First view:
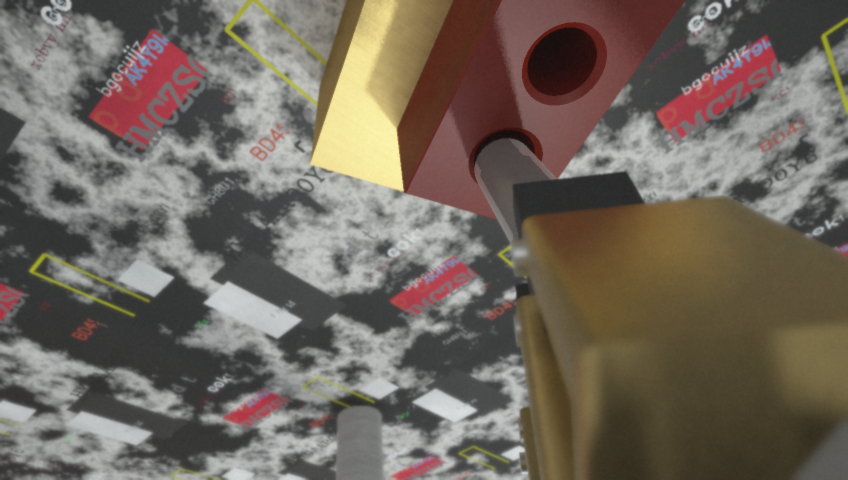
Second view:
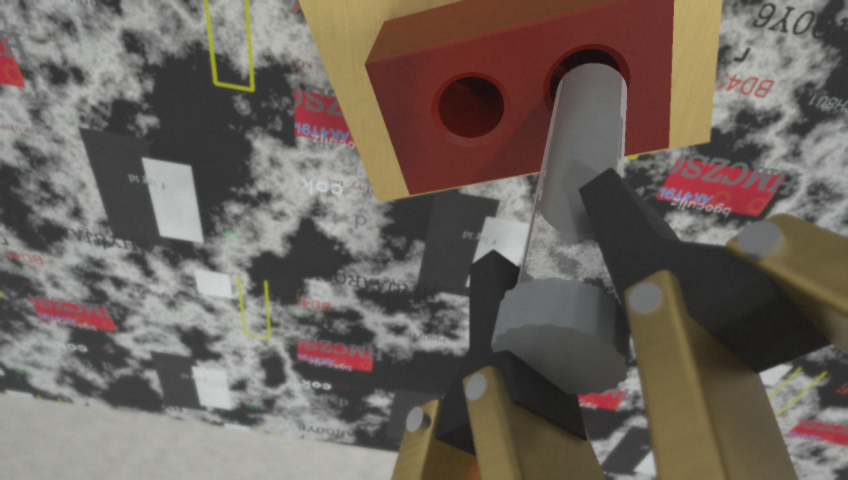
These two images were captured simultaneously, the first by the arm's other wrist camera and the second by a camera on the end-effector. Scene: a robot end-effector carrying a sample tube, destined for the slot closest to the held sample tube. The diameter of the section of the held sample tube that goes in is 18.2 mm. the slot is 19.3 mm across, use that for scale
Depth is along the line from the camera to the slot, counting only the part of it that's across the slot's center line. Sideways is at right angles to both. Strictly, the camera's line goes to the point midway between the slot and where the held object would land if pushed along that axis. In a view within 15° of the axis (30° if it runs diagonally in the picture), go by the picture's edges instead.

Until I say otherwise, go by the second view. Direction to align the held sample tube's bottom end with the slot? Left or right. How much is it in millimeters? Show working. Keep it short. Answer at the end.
Tip at [591, 92], slot at [585, 86]
Gap along the axis ≈ 2.3 mm
Pushed straight in, it lands at [589, 88]
Its miss has a component of 2.7 px right
Scale that way ≈ 3.93 px/mm
Offset = 2.7 / 3.93 = 0.7 mm
Final answer: left, 0.7 mm
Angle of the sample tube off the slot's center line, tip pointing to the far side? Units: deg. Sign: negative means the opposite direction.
-2
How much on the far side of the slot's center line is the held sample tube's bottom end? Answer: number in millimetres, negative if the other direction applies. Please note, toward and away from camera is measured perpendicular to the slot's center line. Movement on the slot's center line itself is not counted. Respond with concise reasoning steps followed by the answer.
The second view: tip at [591, 92], slot at [585, 86]
The first view: tip at [503, 166], slot at [505, 160]
Let g be the gap along the axis, d the offset away from the second view's camera, and s the offset to the right in the second view
s ≈ 0.7 mm
In the second view it looks 2.0 mm out along the axis: 0.43 g + 0.9 d = 2.0
In the first view it looks 1.4 mm out along the axis: 0.59 g - 0.41 d + 0.69 s = 1.4
Solving: g = 2.3 mm, d = 1.1 mm
Final answer: 1.1
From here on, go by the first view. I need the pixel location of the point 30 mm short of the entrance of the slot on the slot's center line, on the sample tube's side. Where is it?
[530, 223]
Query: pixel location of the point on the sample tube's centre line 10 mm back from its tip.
[511, 177]
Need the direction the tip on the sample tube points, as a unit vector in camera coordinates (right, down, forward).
[-0.10, -0.46, 0.89]
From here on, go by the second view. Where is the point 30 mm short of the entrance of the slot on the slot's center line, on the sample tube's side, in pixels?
[608, 139]
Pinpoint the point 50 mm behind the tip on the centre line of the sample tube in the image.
[574, 221]
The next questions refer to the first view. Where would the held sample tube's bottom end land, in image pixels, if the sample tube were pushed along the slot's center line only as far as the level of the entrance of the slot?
[501, 162]
